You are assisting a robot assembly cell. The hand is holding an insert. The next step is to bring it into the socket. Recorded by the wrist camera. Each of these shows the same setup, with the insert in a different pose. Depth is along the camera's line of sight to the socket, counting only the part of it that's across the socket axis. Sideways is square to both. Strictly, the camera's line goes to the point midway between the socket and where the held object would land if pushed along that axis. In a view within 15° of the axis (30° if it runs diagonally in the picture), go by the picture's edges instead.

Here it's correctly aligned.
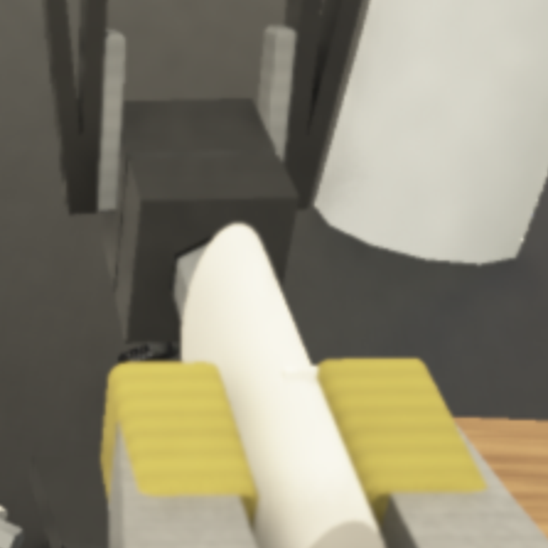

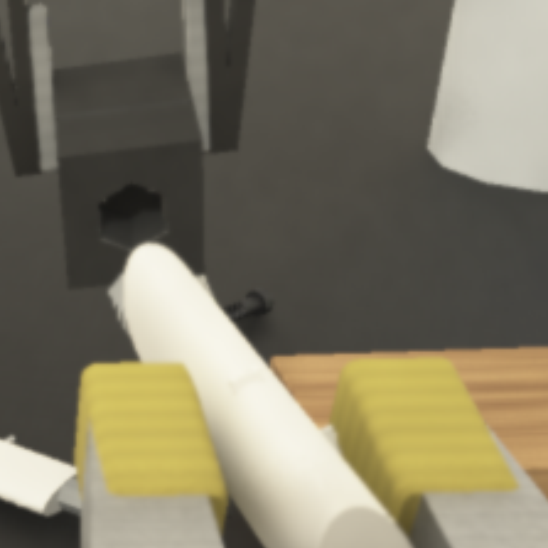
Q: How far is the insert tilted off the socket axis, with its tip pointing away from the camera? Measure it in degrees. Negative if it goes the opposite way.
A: +0.6
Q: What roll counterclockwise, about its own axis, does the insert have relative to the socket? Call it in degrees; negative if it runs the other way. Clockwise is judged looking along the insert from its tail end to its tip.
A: +15.1
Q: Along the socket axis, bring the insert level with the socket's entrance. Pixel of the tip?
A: (133, 218)

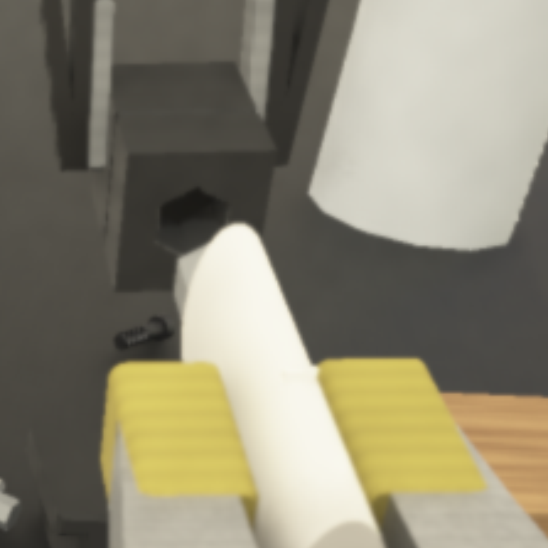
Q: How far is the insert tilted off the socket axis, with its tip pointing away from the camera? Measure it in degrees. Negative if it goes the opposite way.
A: 0.0
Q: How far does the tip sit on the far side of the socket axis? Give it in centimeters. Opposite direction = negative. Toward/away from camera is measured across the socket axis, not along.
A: 0.00
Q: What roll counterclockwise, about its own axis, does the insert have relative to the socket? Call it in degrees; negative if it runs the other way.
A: 0.0
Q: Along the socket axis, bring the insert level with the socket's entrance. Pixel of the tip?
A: (192, 224)
